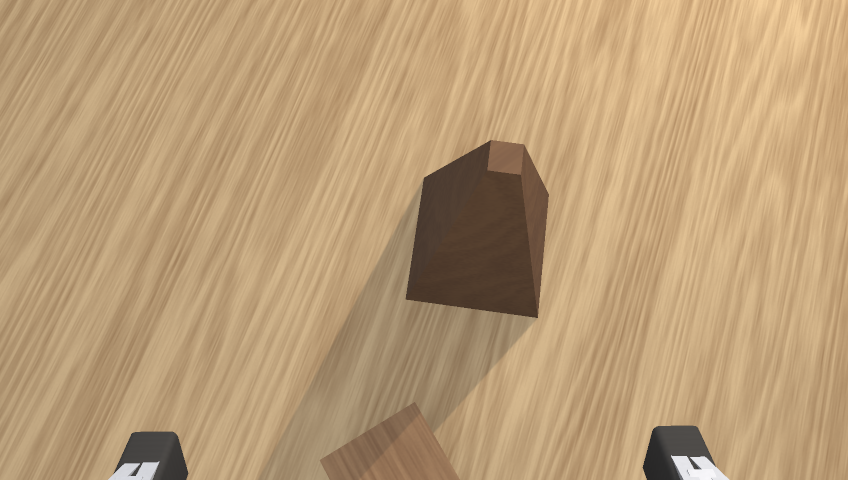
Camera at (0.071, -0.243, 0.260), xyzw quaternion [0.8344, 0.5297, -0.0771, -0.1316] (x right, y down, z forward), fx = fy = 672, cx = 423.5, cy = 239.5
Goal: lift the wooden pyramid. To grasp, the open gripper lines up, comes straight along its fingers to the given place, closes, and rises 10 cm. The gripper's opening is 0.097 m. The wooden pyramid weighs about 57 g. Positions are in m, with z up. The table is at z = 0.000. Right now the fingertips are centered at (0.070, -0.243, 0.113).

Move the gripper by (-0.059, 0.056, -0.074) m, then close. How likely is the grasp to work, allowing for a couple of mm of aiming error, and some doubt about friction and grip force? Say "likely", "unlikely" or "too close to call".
likely

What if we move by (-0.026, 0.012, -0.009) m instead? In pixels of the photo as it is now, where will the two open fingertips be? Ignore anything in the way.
(209, 324) and (620, 320)

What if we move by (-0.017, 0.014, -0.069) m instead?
(280, 380) and (585, 377)
